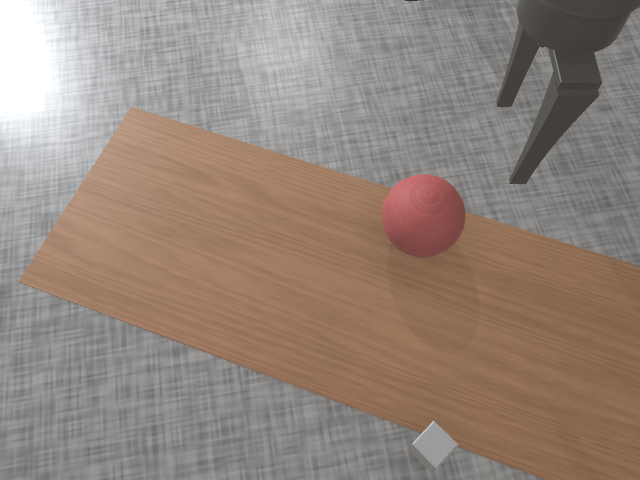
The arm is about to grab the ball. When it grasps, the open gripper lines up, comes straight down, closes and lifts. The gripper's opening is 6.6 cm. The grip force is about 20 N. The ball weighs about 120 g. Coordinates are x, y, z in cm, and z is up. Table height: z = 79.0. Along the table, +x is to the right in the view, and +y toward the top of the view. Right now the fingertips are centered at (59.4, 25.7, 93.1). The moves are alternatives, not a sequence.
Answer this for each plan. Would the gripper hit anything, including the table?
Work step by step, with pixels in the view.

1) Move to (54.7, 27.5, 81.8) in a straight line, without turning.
Path of the gripper's tip: (509, 142) to (421, 200)
Height above the table: 14.1 cm to 2.8 cm
After 8.3 cm, a finger hits the ball at (444, 217).
Answer: Yes

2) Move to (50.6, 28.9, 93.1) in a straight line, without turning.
Path of the gripper's tip: (509, 142) to (387, 108)
Height above the table: 14.1 cm to 14.1 cm
Nothing is in the way.
Answer: No

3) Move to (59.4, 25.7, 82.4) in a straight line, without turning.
Path of the gripper's tip: (509, 142) to (476, 214)
Height above the table: 14.1 cm to 3.4 cm
Nothing is in the way.
Answer: No
